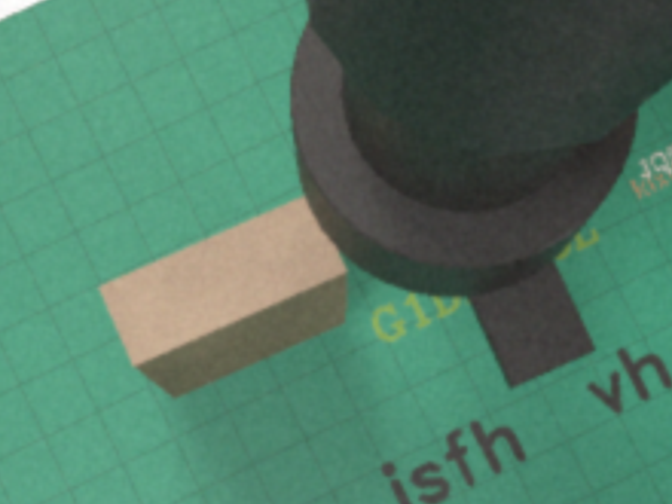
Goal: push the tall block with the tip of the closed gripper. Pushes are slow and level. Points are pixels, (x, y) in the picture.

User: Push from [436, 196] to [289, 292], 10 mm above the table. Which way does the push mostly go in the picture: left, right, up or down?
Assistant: left

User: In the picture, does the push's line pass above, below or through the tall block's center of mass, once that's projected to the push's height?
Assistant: Through it

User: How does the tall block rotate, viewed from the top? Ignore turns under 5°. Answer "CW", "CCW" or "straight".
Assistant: straight
